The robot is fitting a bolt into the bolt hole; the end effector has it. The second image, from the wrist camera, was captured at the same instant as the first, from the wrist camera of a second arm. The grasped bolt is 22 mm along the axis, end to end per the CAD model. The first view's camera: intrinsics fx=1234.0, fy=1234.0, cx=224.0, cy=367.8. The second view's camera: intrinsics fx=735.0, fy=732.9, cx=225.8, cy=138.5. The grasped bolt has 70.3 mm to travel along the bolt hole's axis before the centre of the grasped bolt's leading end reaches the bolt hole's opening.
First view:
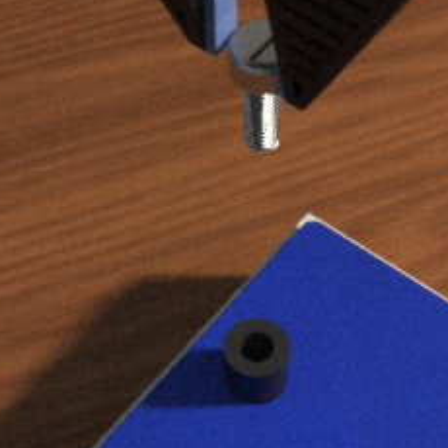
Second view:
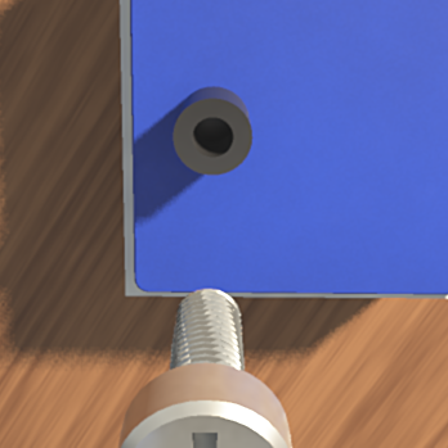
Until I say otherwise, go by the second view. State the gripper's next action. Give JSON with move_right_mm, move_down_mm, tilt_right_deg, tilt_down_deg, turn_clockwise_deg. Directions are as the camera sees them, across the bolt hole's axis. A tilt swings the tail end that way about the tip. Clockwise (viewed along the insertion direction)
{"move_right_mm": 0.0, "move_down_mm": -0.2, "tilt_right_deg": 0, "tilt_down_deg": 0, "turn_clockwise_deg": 0}
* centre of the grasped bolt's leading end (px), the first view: (262, 139)
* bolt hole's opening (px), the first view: (256, 346)
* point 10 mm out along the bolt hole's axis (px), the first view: (257, 323)
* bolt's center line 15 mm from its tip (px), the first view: (263, 77)
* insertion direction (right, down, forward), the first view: [0.01, 0.48, 0.88]
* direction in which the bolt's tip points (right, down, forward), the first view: [0.01, 0.48, 0.88]
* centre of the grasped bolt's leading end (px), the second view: (207, 317)
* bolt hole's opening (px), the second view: (212, 137)
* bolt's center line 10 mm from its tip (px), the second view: (206, 377)
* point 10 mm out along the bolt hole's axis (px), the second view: (212, 150)
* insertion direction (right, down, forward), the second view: [-0.01, -0.23, 0.97]
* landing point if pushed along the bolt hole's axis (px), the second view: (212, 138)
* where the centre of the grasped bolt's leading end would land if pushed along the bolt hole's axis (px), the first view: (256, 347)
